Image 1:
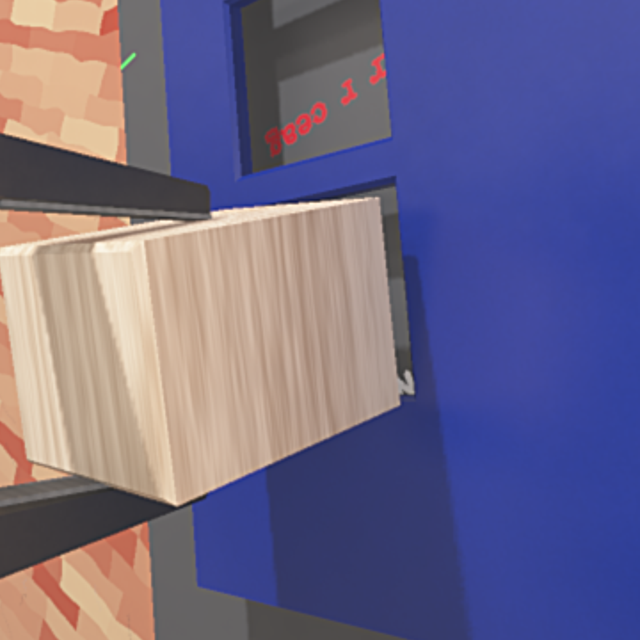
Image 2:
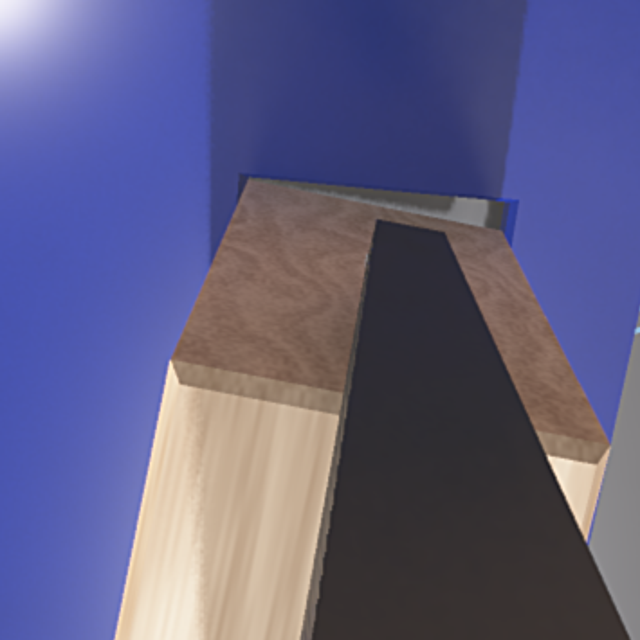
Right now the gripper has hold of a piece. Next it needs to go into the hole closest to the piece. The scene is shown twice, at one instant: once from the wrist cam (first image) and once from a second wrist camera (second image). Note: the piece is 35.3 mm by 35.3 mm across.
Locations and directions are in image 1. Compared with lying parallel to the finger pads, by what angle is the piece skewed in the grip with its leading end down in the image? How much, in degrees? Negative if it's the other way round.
-10
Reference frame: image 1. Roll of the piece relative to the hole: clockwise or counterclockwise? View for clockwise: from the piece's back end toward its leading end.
clockwise
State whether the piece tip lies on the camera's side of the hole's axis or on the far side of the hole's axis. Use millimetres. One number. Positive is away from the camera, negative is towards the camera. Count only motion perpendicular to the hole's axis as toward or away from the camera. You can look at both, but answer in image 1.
-2.3
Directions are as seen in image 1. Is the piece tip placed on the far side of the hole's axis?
no
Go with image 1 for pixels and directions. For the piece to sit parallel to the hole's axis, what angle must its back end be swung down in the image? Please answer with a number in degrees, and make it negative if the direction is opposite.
-10
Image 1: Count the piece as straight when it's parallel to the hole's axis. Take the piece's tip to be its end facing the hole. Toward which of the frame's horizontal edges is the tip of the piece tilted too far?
Toward the top edge
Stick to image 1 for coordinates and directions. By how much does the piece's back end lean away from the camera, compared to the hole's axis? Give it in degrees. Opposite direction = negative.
-1
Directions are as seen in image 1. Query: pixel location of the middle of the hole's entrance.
[317, 296]
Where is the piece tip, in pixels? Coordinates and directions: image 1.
[310, 299]
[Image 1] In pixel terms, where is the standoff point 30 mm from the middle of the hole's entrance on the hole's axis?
[200, 298]
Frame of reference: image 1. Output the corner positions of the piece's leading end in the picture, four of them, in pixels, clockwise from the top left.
[235, 214], [377, 204], [397, 395], [254, 378]
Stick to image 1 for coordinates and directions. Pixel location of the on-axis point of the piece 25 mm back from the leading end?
[215, 326]
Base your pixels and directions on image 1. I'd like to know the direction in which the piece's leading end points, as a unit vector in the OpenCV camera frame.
[0.75, -0.16, 0.64]
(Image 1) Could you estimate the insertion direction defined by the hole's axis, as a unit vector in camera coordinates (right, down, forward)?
[0.78, 0.01, 0.63]
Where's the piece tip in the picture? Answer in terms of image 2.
[349, 323]
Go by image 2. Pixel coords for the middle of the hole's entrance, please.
[365, 308]
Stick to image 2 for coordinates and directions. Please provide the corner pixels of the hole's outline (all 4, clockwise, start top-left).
[245, 180], [511, 205], [474, 427], [228, 405]
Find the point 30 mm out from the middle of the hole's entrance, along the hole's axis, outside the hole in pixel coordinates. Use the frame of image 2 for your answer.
[365, 461]
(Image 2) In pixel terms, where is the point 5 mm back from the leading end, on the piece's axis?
[349, 339]
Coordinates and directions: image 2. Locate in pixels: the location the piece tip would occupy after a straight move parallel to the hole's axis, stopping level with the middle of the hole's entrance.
[349, 304]
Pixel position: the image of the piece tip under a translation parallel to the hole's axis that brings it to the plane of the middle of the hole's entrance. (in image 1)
[327, 298]
